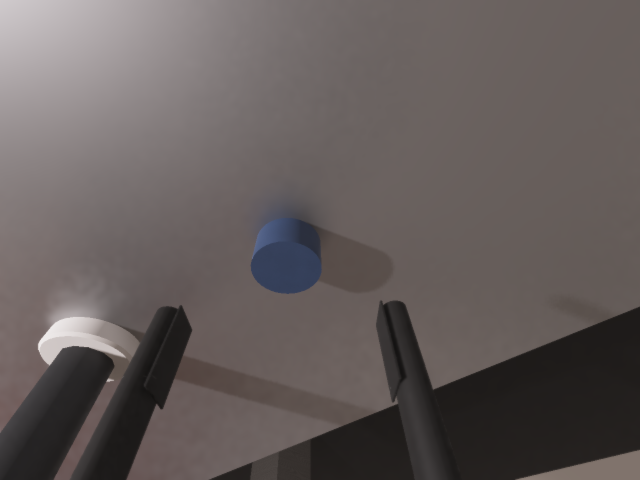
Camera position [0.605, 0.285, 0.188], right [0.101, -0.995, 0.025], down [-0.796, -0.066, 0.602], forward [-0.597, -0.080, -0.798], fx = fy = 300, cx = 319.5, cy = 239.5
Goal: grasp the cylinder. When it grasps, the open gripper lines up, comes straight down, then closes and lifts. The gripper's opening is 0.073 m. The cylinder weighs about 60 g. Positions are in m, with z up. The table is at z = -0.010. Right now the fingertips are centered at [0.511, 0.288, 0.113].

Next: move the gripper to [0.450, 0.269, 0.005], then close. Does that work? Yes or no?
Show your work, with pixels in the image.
Open fingertips: [268, 257] and [360, 255]
Their height above the table: 0.015 m
Way in: a finger hits the cylinder at [266, 278].
Answer: No
